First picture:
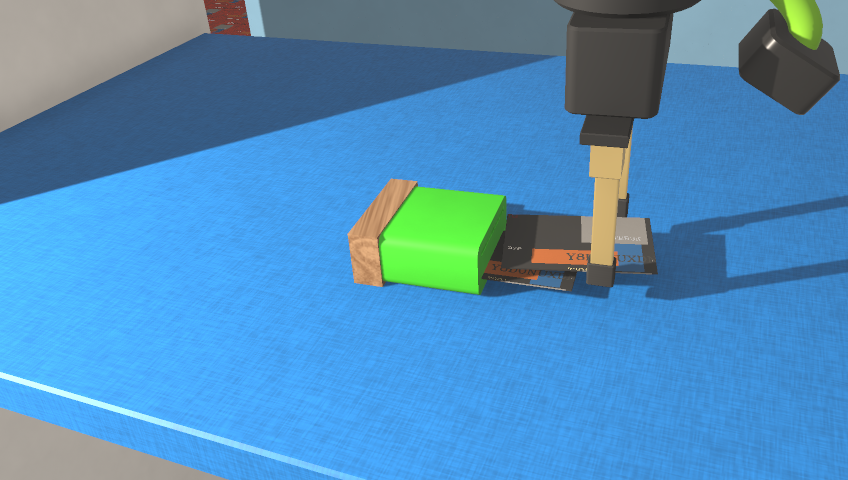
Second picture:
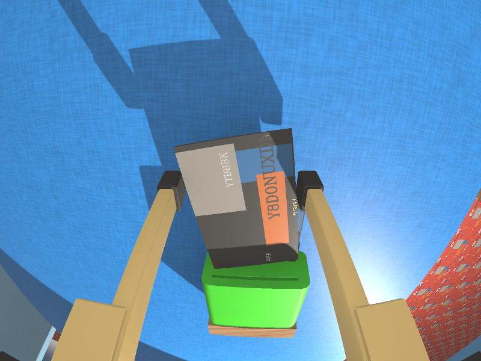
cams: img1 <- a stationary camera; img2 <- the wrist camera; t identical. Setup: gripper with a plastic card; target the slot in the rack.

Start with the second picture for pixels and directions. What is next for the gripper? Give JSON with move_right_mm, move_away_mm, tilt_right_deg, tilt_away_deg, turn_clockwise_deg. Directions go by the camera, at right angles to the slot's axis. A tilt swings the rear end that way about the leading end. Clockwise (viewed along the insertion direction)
{"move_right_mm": 0.2, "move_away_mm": -5.9, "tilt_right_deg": 9, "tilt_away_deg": 0, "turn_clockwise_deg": 4}
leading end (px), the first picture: (504, 240)
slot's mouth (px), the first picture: (493, 230)
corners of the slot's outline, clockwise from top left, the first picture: (503, 206), (503, 209), (481, 256), (481, 253)
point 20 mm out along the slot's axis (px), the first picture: (526, 234)
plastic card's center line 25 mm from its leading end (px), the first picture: (546, 241)
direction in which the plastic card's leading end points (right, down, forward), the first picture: [-0.98, -0.03, 0.17]
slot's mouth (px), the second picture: (255, 278)
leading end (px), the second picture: (255, 264)
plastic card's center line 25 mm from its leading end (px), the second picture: (250, 237)
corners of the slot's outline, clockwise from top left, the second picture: (212, 274), (297, 277), (297, 280), (212, 276)
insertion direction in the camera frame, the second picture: [0.00, 0.85, 0.53]
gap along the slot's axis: 6.7 mm
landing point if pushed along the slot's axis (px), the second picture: (255, 271)
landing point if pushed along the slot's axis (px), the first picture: (493, 238)
